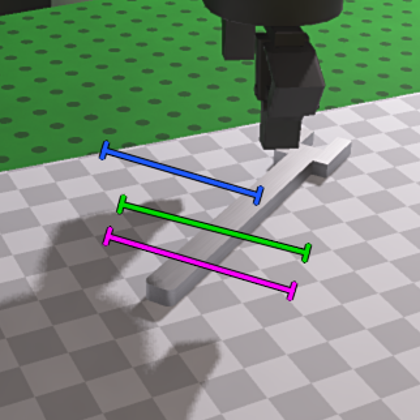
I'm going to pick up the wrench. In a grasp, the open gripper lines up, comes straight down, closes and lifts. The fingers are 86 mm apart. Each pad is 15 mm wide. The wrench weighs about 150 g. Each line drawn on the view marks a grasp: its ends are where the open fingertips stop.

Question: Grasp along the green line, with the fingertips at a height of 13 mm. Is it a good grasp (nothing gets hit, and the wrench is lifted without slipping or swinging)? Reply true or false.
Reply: false
